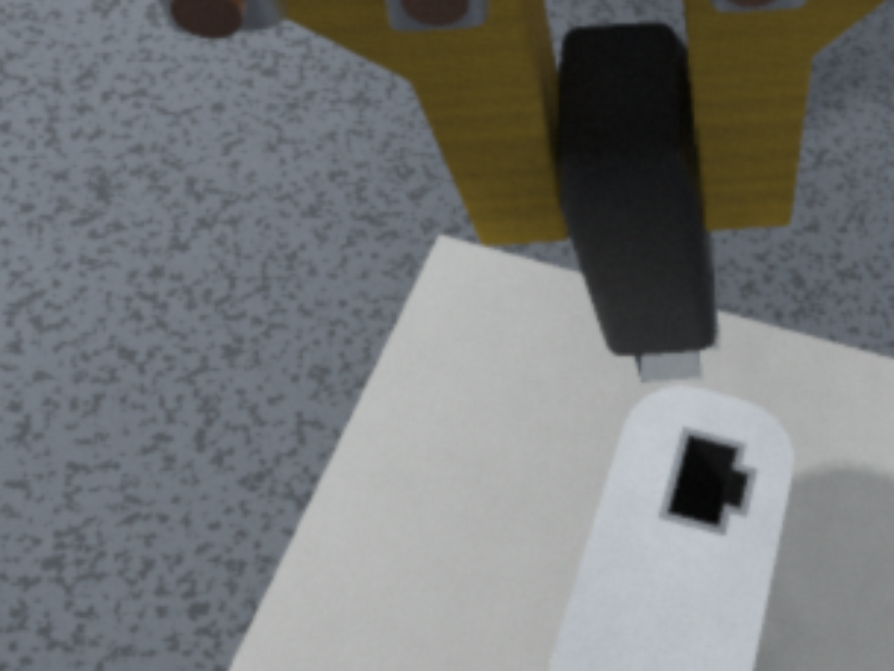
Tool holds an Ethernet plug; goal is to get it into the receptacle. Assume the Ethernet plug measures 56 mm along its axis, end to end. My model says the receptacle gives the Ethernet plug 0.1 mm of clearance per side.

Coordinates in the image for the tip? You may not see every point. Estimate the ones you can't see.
(670, 331)

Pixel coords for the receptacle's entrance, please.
(703, 479)

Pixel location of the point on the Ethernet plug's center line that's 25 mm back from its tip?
(652, 245)

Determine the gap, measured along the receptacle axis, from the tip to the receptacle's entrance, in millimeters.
33.1

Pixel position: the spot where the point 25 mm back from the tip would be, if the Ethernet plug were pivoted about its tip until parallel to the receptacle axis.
(706, 188)

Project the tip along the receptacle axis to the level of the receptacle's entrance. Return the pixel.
(632, 479)

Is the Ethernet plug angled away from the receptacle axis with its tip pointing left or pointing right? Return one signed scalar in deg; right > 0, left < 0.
7.8

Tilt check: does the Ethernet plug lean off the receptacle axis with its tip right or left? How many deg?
7.8° right

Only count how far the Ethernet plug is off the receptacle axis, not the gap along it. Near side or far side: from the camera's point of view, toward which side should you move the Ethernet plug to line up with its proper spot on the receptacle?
Far side

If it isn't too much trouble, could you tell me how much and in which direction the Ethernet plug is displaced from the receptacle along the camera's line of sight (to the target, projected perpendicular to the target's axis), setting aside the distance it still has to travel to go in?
2.7 mm toward the camera

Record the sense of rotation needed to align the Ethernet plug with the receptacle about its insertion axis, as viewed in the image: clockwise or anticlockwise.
clockwise

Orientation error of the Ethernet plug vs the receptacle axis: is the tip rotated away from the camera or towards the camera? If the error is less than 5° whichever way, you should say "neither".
away

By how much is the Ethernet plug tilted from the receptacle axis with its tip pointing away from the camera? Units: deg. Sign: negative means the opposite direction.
18.5

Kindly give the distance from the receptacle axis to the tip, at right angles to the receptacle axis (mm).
9.3
